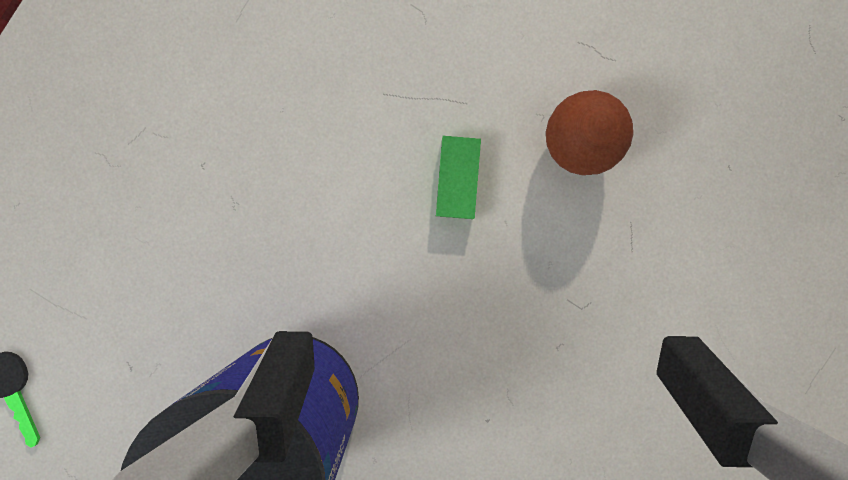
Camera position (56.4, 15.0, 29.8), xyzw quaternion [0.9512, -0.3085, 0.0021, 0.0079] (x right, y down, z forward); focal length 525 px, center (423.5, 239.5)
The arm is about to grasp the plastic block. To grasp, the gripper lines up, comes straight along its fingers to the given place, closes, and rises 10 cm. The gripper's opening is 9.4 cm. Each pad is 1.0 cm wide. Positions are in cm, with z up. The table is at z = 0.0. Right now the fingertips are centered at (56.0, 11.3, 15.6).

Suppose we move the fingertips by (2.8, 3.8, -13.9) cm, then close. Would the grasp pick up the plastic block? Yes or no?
No

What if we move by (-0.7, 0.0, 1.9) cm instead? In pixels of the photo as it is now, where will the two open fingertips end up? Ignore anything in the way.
(274, 387) and (670, 391)

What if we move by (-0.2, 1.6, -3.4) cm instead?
(301, 295) and (580, 299)
